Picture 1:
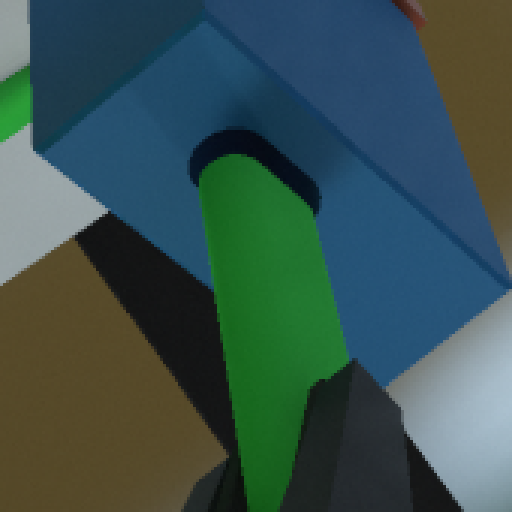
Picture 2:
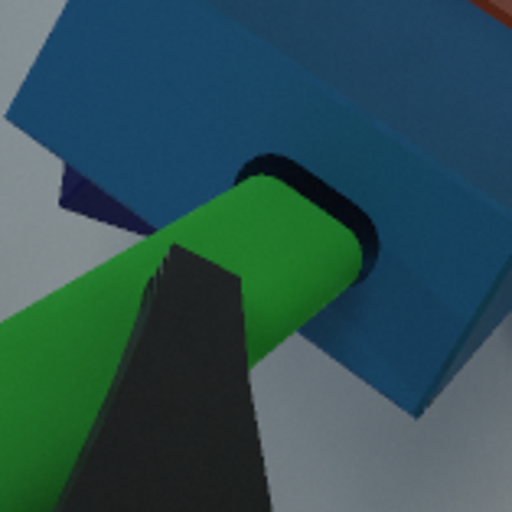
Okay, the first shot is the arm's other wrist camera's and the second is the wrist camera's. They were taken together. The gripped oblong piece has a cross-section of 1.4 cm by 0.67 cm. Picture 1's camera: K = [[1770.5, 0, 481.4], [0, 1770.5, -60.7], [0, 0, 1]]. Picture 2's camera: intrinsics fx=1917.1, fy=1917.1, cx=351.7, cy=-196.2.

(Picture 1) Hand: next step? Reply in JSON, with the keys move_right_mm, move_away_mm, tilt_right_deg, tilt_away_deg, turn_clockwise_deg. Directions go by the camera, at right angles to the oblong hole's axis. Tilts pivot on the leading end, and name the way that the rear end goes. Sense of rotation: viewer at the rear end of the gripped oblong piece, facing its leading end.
{"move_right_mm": 0.3, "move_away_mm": 0.4, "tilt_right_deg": 0, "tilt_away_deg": 0, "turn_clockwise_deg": 0}

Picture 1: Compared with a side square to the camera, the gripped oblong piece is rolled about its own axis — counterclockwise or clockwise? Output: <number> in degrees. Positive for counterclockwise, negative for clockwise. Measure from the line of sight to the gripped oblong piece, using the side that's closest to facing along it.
+32

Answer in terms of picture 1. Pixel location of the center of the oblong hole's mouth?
(255,184)

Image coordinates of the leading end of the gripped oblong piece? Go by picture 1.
(255,197)

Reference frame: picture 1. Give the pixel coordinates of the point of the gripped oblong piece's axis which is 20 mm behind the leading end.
(282,329)

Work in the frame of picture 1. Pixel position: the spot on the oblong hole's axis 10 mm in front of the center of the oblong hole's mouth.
(268,245)

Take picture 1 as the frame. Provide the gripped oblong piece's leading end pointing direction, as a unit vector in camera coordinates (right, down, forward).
[-0.23, -0.47, 0.85]

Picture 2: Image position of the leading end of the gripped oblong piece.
(299,231)

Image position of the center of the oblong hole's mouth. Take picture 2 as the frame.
(304,220)

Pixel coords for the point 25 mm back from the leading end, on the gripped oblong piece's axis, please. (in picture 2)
(194,304)

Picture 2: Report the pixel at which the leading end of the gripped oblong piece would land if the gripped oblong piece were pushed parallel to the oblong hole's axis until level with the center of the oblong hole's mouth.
(309,224)

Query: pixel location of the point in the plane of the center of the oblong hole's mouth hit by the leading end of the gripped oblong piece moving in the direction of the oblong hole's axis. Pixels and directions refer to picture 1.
(252,181)
